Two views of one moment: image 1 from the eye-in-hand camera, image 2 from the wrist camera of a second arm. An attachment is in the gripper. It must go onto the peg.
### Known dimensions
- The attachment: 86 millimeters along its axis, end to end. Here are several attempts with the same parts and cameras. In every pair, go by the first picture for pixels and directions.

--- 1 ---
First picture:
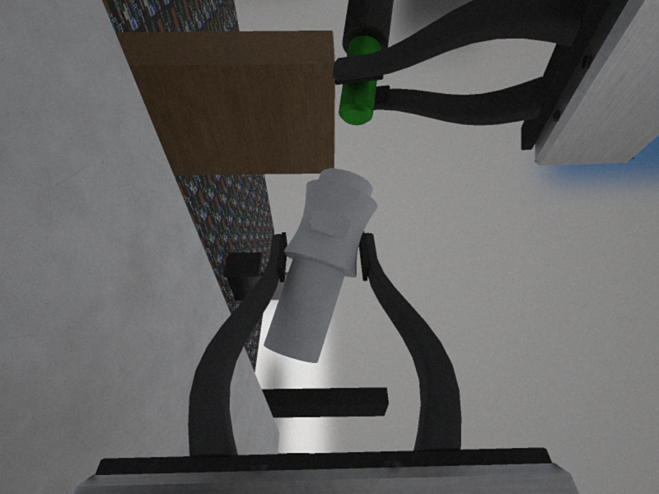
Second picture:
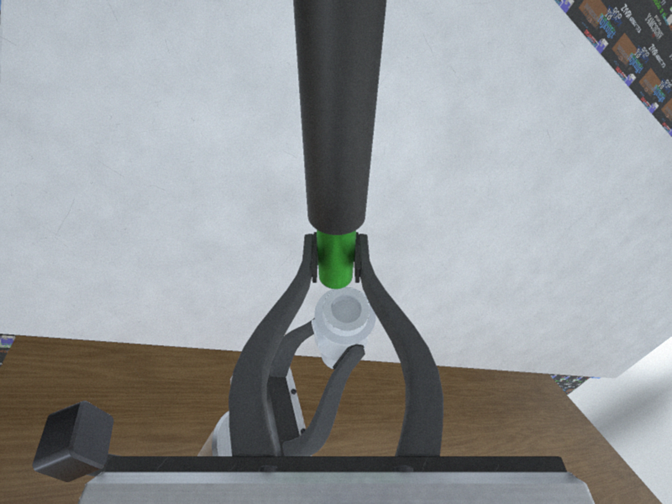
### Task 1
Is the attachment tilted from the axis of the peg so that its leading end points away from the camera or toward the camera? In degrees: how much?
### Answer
0°
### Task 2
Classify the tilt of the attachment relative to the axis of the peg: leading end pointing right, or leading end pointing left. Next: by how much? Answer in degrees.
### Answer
Right, 10°
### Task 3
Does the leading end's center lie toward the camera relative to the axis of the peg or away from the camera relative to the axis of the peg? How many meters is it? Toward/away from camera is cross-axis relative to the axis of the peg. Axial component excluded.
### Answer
Away, 0.0068 m
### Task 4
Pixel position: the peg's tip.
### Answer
(355,118)
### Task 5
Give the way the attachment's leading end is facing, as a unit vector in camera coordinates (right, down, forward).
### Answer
[0.30, -0.94, 0.18]
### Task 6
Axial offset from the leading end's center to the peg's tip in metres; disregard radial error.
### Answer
0.0309 m

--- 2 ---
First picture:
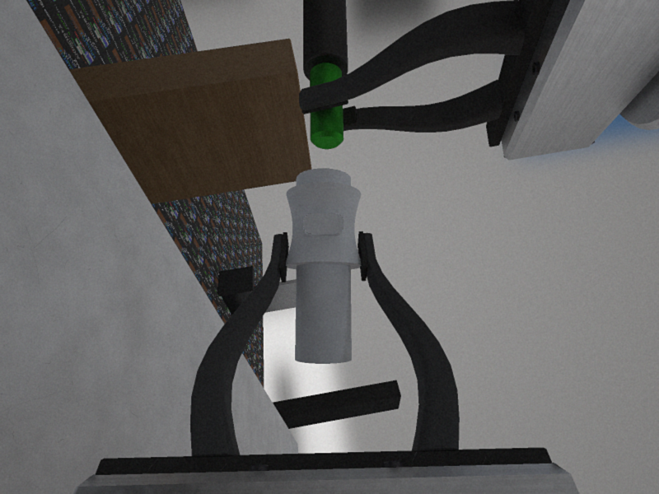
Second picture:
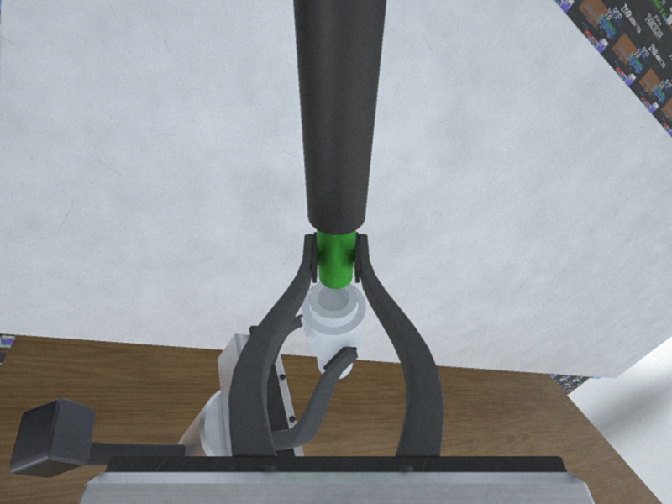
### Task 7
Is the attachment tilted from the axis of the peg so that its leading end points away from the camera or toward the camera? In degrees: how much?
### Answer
Toward, 1°
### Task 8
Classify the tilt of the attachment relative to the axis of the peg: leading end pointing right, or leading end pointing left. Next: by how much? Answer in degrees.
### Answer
Right, 1°
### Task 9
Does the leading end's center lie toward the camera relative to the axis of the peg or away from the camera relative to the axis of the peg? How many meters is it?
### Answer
Toward, 0.0004 m
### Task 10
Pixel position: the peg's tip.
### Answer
(327,143)
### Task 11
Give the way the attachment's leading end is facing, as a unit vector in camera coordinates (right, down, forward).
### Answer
[0.00, -0.98, 0.17]
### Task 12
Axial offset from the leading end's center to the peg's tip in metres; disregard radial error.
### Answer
0.0196 m

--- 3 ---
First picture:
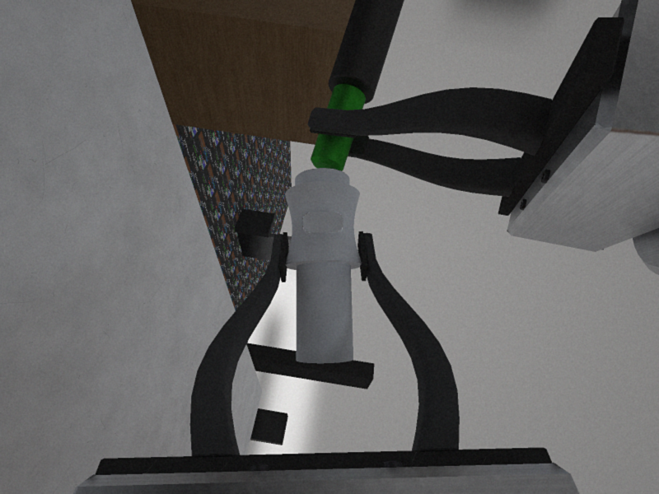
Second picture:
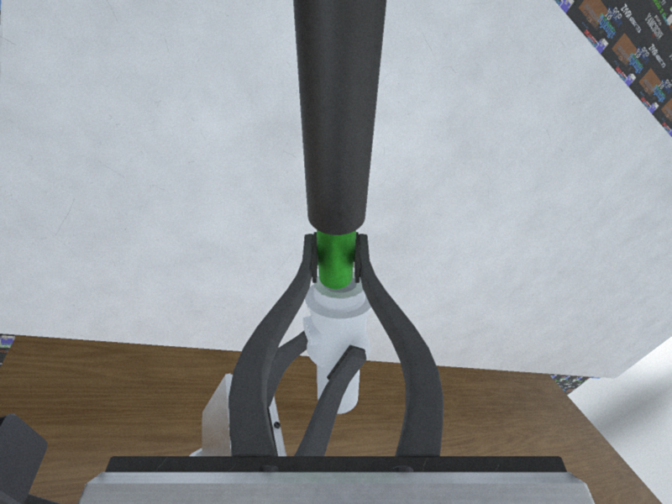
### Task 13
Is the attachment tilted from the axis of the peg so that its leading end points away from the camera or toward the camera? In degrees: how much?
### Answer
Away, 8°
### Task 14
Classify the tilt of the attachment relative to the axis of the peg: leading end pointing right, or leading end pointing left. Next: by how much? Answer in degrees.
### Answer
Left, 17°
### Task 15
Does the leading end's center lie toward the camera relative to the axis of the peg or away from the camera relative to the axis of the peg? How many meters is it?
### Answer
Away, 0.0024 m
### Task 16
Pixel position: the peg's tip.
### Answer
(325,168)
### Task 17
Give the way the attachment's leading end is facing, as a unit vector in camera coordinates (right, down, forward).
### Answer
[-0.02, -0.98, 0.20]
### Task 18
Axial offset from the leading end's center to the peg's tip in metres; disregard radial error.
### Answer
0.0053 m

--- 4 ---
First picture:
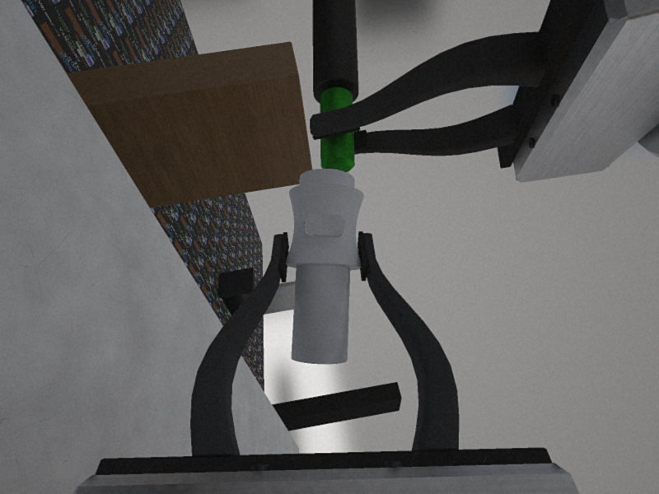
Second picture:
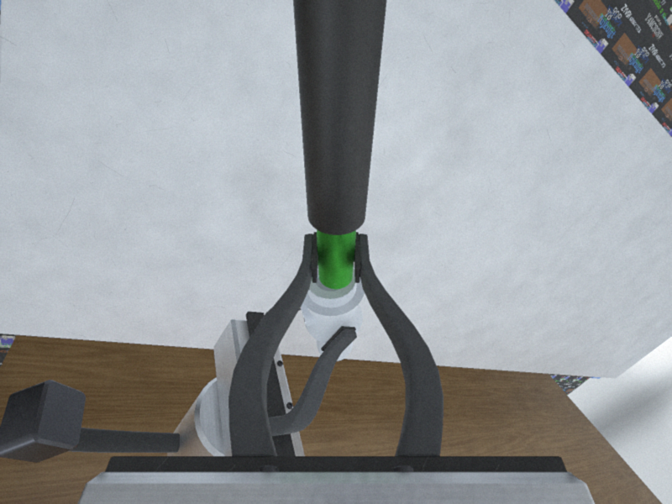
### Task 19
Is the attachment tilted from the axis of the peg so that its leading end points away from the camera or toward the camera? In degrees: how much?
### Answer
Toward, 3°
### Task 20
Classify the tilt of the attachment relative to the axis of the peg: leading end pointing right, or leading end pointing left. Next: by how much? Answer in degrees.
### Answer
Right, 3°
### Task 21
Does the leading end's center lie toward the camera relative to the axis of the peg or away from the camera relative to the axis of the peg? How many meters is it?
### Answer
Toward, 0.0009 m
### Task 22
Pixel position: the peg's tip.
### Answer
(337,168)
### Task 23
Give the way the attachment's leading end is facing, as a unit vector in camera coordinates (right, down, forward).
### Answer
[0.04, -0.99, 0.15]
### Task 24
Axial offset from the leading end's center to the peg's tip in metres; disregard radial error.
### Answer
0.0055 m

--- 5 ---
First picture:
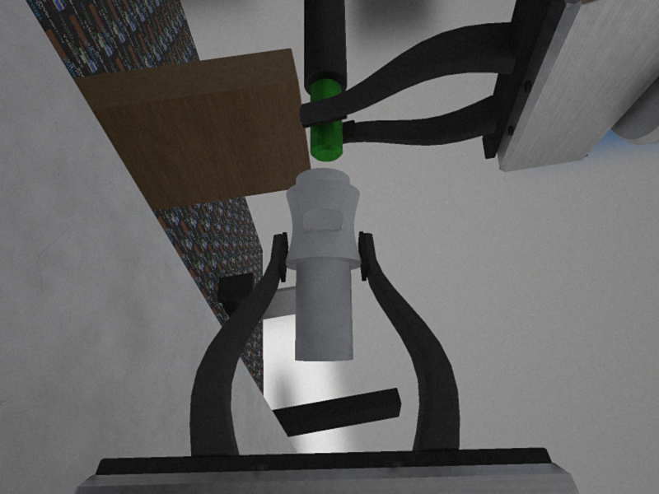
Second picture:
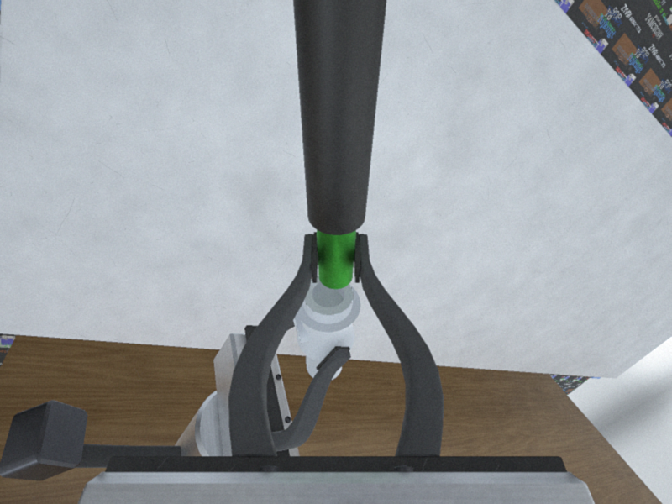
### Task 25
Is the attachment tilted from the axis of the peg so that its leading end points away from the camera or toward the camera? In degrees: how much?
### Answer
Away, 2°
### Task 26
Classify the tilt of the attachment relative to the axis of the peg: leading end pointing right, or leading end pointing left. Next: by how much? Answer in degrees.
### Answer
0°
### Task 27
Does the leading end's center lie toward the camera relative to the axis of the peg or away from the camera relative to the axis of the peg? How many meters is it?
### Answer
Toward, 0.0033 m
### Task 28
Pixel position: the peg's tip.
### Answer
(326,156)
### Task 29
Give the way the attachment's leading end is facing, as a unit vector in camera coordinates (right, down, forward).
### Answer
[-0.01, -0.97, 0.26]
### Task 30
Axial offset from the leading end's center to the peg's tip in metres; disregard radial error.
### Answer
0.0151 m

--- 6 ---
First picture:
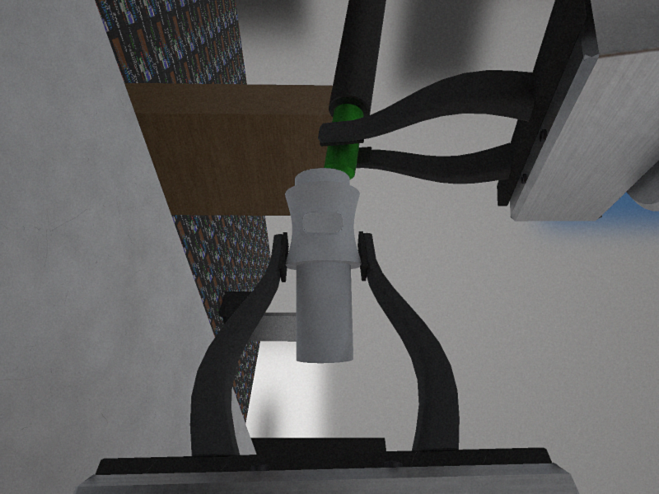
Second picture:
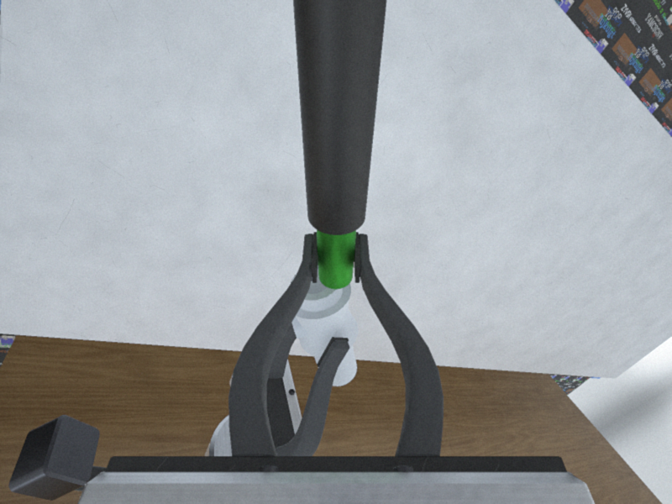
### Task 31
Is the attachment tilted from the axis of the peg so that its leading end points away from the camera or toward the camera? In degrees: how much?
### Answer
Toward, 6°
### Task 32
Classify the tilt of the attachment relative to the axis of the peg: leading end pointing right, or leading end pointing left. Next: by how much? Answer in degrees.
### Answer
Left, 10°
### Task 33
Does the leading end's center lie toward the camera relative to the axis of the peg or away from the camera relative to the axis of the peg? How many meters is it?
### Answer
Toward, 0.0086 m
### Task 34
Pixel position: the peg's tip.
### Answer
(338,175)
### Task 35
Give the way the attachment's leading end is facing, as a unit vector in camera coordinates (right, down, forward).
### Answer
[-0.02, -0.98, 0.20]
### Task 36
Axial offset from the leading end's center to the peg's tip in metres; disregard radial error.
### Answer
0.0085 m
